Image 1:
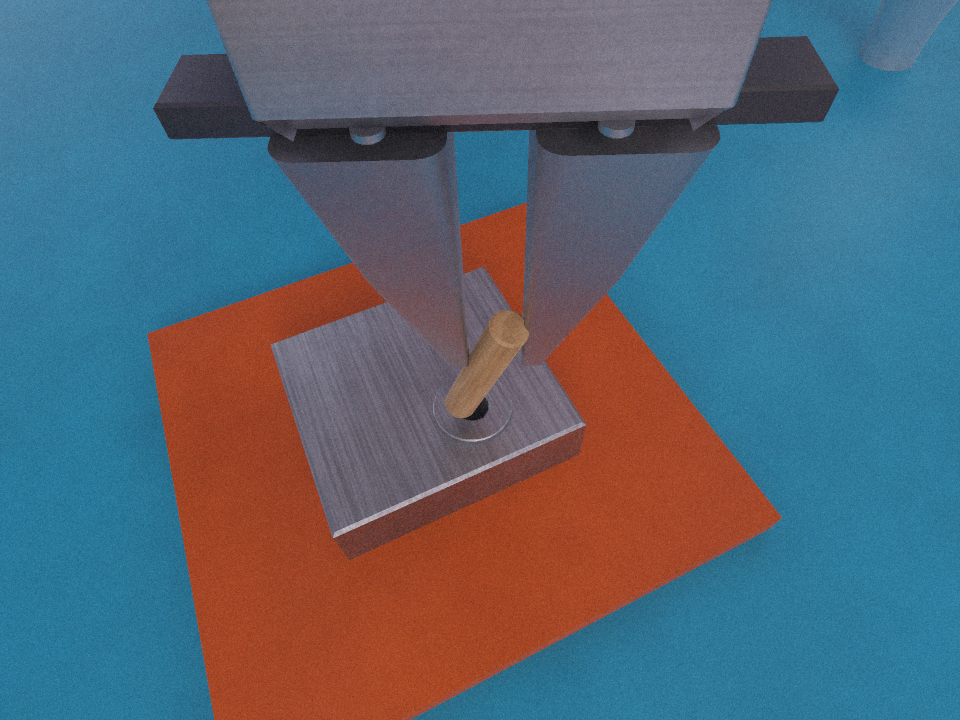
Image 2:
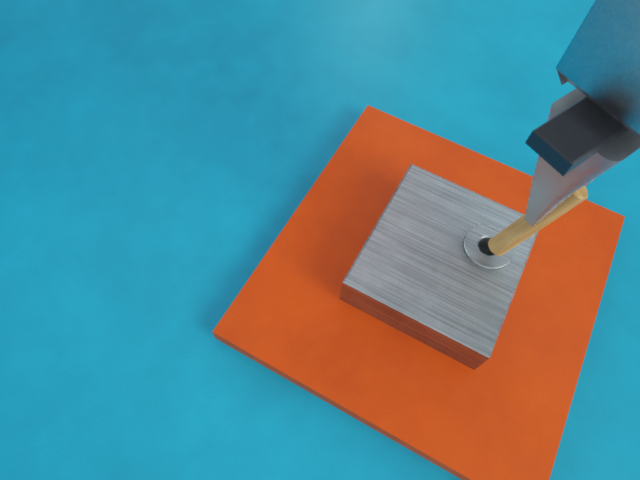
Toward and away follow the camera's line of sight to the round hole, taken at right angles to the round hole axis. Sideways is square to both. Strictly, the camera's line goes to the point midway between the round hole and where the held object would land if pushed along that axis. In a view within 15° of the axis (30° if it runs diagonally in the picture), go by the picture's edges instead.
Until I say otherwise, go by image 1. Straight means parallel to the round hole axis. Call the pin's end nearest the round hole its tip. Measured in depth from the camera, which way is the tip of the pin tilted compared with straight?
Away from the camera
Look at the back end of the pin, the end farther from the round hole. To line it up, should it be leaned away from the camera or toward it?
Away
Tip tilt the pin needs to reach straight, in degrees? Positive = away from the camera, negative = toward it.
-12°
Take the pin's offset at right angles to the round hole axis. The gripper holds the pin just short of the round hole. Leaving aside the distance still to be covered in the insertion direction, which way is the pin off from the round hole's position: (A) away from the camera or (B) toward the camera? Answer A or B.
B
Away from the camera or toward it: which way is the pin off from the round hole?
toward
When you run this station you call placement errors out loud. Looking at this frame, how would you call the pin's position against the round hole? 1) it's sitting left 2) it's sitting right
1
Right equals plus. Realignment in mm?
3.8 mm
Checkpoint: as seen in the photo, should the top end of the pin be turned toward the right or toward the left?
left
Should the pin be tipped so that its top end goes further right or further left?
left
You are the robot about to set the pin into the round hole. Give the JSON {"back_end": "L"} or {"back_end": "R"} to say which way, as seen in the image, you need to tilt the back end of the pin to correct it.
{"back_end": "L"}
